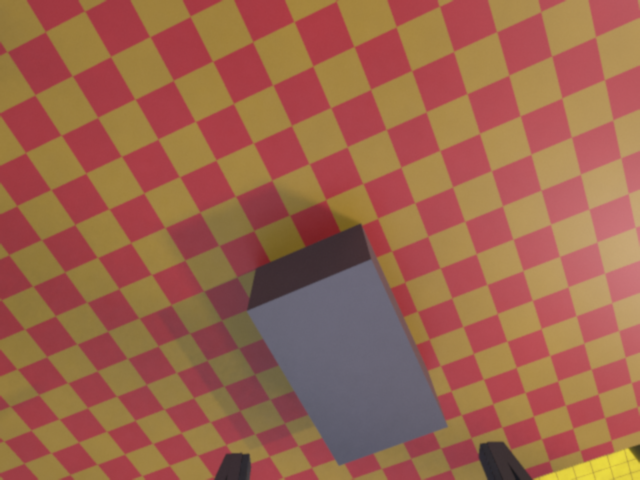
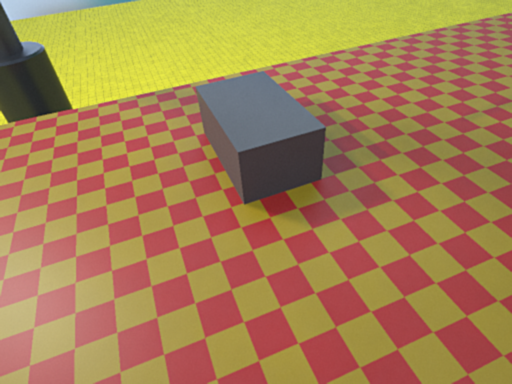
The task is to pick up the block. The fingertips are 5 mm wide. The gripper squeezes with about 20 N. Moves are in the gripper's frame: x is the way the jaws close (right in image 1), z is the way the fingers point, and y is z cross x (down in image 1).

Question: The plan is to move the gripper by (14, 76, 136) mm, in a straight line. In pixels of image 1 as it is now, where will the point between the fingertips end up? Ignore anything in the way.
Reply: (363, 365)

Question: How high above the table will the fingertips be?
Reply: 14 mm

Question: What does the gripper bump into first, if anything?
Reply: The block

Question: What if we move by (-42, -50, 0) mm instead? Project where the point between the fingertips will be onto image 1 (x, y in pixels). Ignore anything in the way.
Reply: (160, 280)

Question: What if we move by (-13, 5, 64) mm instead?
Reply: (312, 329)
